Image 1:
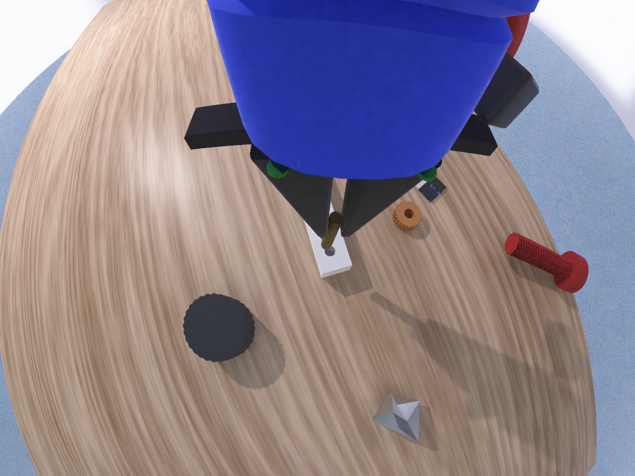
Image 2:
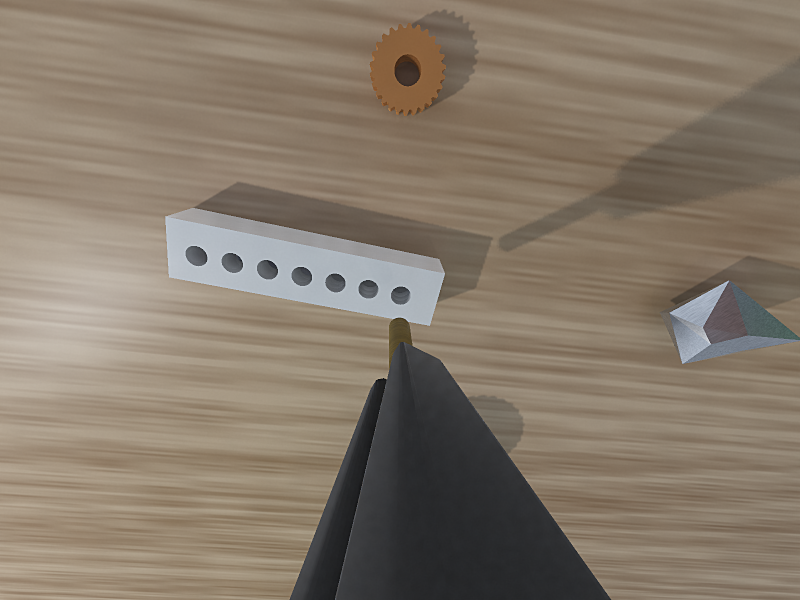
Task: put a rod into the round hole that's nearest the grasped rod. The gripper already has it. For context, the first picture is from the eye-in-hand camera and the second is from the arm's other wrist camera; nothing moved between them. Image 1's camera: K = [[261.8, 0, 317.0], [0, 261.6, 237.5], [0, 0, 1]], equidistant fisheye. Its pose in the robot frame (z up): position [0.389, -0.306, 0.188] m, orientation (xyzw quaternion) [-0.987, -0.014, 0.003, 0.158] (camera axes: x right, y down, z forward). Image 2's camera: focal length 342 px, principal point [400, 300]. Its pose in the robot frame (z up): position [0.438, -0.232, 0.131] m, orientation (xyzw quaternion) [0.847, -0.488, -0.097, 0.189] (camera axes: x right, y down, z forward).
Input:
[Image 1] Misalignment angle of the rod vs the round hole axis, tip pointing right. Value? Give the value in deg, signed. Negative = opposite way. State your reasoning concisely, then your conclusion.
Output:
Tip at [326, 244]
30 mm back along its center line: [333, 225]
If it were straight, that would be at [328, 227]
The difference has a component of 4.8 px right
At about 1.98 px/mm, that's 4.8 / 1.98 = 2.4 mm
Its tail end leans asin(2.4 / 30) = 5° that way, so its tip points left
Final answer: -5
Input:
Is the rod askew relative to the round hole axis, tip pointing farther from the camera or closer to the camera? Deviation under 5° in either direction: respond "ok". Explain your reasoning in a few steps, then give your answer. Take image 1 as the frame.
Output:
Tip at [326, 244]
30 mm back along its center line: [333, 225]
If it were straight, that would be at [328, 227]
The difference has a component of 2.5 px farther from the camera
At about 1.85 px/mm, that's 2.5 / 1.85 = 1.4 mm
Its tail end leans asin(1.4 / 30) = 3° that way, so its tip points closer to the camera
Final answer: ok
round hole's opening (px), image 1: [330, 251]
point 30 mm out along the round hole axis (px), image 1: [332, 237]
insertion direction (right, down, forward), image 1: [0.00, 0.31, 0.95]
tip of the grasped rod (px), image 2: [399, 327]
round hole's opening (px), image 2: [400, 295]
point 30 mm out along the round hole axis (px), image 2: [402, 338]
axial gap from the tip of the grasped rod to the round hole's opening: 18.1 mm
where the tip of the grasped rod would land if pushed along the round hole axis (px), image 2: [398, 303]
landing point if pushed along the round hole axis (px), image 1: [325, 252]
